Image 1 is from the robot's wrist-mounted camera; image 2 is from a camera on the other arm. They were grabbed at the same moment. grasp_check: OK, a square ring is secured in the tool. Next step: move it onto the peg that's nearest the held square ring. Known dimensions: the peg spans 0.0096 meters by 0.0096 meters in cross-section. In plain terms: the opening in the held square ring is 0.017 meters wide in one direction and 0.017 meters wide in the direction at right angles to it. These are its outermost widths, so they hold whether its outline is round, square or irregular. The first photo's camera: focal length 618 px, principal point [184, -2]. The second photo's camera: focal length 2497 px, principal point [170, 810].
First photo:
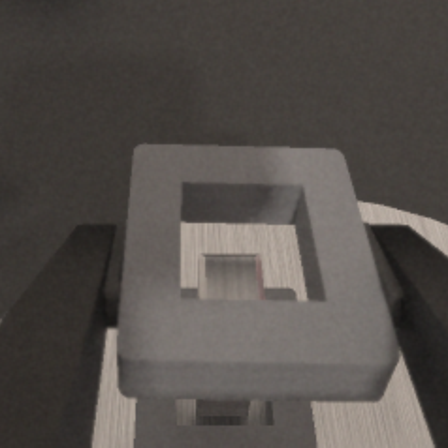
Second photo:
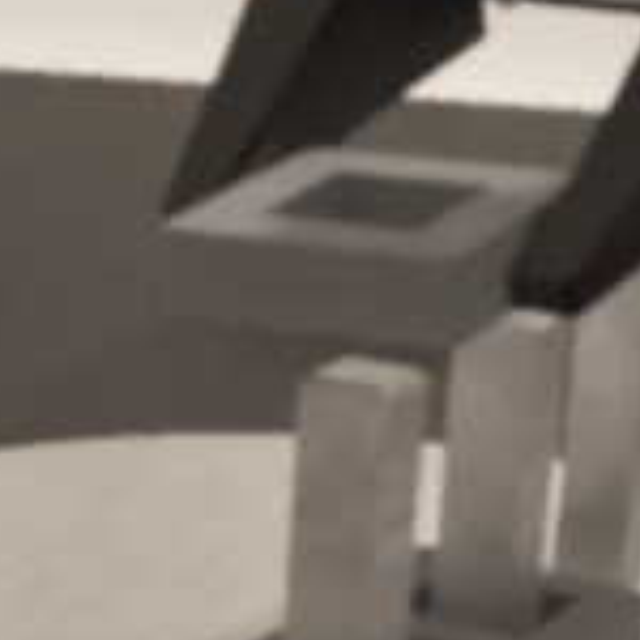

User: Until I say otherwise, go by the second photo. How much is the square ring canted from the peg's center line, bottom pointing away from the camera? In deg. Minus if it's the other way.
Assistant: 5

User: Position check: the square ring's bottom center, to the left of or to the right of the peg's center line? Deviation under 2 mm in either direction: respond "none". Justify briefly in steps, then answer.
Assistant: Bottom at [377, 288], peg at [365, 370]
Gap along the axis ≈ 7.5 mm
Pushed straight on, it lands at [371, 363]
Its miss has a component of 6.1 px to the right
Scale that way ≈ 10.07 px/mm
Offset = 6.1 / 10.07 = 0.6 mm
Final answer: none

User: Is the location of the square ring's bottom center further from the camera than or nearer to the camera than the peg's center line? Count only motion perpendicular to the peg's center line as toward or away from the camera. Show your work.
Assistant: The second photo: bottom at [377, 288], peg at [365, 370]
The first photo: bottom at [241, 277], peg at [231, 281]
Let g be the gap along the axis, d the offset away from the second photo's camera, and s the offset to the right in the second photo
s ≈ 0.6 mm
In the second photo it looks 8.1 mm out along the axis: 0.97 g + 0.24 d = 8.1
In the first photo it looks 0.7 mm out along the axis: 0.44 g - 0.74 d - 0.51 s = 0.7
Solving: g = 7.6 mm, d = 3.1 mm
Final answer: Further

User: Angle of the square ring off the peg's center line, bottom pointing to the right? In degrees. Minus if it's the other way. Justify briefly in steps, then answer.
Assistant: Bottom at [377, 288]
10 mm back along its center line: [376, 187]
If it were straight, that would be at [385, 186]
The difference has a component of 8.7 px to the left
At about 10.32 px/mm, that's 8.7 / 10.32 = 0.8 mm
Its top leans asin(0.8 / 10) = 5° that way, so its bottom points to the right
Final answer: 5
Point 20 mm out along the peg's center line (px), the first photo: [239, 206]
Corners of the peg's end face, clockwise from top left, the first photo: [205, 256], [255, 256], [259, 307], [206, 307]
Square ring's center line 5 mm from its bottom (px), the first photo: [244, 254]
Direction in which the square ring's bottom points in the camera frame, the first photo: [-0.04, 0.84, 0.55]
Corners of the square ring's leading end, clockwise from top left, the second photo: [162, 315], [312, 231], [585, 262], [453, 355]
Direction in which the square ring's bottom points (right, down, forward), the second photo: [0.05, 0.88, 0.48]
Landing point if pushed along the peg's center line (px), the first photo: [238, 302]

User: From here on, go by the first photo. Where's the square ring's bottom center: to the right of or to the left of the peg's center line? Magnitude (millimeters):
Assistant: Right, 1.3 mm
